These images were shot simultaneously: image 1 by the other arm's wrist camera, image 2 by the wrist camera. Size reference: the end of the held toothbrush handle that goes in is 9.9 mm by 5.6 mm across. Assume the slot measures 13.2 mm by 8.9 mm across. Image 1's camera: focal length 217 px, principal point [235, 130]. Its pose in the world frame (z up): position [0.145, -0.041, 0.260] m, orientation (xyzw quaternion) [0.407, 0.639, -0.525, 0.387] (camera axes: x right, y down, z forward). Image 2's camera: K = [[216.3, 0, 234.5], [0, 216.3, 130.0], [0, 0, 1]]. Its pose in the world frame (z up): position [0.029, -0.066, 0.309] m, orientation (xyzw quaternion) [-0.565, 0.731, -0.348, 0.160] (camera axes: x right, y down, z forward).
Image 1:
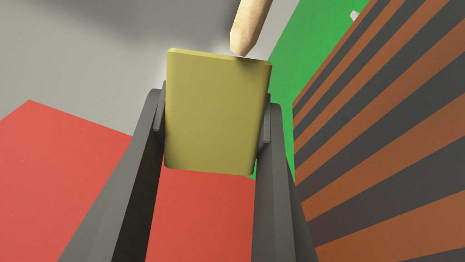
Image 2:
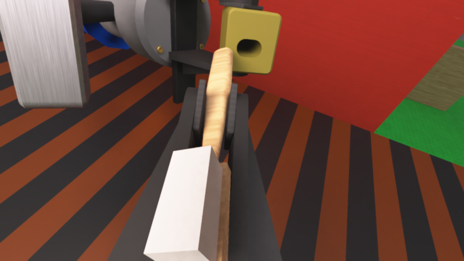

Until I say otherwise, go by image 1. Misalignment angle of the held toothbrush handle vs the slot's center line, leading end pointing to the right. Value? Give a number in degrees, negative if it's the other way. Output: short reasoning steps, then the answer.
Leading end at [237, 53]
10 mm back along its center line: [251, 14]
If it were straight, that would be at [242, 12]
The difference has a component of 9.1 px to the right
At about 3.93 px/mm, that's 9.1 / 3.93 = 2.3 mm
Its rear end leans asin(2.3 / 10) = 13° that way, so its leading end points to the left
Answer: -13
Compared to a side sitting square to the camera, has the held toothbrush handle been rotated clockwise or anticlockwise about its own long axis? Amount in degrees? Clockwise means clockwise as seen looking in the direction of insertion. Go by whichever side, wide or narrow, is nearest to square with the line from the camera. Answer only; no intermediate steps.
anticlockwise, 24 degrees
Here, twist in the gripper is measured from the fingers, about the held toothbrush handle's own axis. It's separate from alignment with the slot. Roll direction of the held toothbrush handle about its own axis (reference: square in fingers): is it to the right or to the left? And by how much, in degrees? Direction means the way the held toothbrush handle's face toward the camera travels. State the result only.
right, 21 degrees
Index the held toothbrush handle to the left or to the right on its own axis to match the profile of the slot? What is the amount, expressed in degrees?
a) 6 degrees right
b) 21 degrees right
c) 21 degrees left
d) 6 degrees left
c
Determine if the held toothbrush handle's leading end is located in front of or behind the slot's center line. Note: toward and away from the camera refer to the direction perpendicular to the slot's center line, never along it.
in front
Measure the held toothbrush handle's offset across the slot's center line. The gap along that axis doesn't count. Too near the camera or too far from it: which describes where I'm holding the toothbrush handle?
Too near the camera.
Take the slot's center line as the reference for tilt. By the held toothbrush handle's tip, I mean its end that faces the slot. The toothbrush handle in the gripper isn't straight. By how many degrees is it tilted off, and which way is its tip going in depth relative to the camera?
6°, tip away from the camera
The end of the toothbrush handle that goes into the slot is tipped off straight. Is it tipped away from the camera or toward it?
away
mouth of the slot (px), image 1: [227, 55]
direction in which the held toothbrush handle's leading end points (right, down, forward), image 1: [-0.36, 0.85, 0.40]
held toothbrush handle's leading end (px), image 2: [223, 51]
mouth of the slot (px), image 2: [249, 48]
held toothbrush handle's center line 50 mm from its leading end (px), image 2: [215, 113]
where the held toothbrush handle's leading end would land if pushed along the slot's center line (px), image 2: [223, 50]
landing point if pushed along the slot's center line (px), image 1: [236, 56]
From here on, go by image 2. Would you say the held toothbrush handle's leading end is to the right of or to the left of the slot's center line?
left
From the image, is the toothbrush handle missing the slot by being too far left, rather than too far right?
Yes
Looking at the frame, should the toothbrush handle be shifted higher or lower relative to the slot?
Higher
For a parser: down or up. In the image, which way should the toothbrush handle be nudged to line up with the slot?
up
